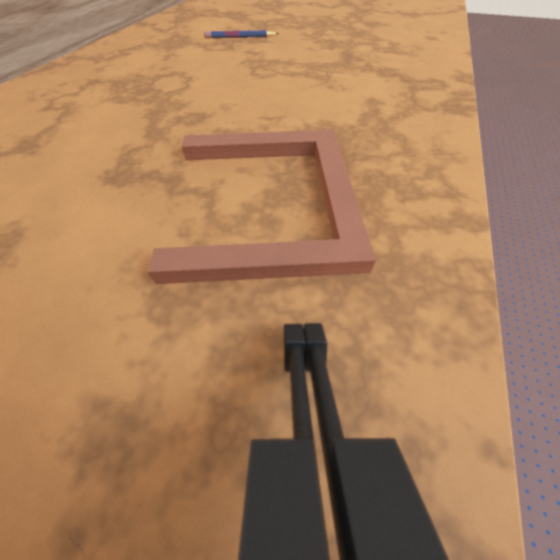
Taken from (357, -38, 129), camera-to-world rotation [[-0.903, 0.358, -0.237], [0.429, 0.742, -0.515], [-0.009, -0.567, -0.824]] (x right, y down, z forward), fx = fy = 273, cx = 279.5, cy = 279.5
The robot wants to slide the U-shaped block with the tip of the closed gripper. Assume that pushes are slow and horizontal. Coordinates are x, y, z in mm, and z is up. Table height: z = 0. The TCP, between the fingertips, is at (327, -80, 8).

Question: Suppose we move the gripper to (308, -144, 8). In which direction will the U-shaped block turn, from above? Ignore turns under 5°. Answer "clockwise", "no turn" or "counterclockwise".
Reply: no turn
